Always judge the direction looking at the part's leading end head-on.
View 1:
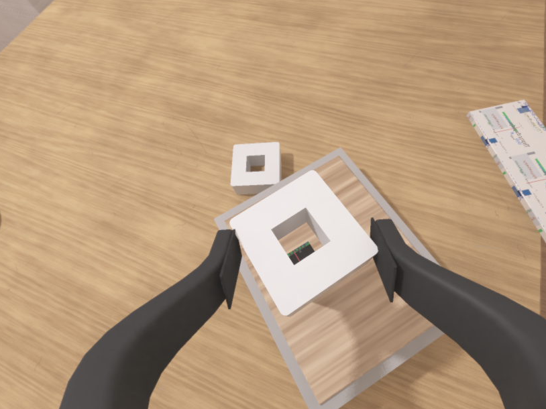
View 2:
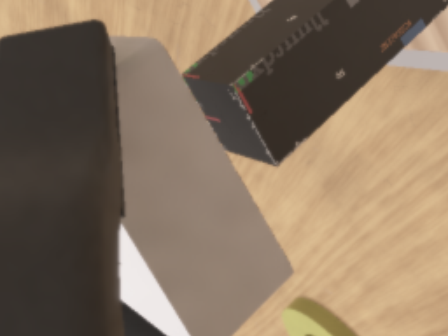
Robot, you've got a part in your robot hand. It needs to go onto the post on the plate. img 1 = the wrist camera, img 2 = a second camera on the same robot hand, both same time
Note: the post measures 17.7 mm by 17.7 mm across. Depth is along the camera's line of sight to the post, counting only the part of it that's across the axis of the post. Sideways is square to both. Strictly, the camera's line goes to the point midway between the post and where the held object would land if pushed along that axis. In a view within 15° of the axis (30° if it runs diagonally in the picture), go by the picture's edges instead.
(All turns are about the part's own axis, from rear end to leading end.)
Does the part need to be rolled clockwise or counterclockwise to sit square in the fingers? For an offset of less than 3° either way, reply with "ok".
Counterclockwise
